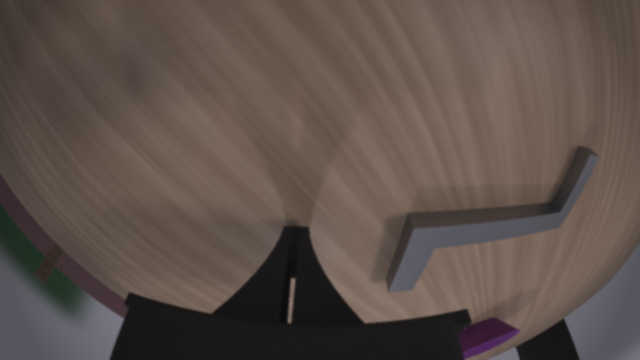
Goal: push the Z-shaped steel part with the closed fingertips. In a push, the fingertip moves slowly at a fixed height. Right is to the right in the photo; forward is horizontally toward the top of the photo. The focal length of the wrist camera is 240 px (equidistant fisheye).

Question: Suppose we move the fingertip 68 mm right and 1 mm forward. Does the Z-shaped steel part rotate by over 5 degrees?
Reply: No.
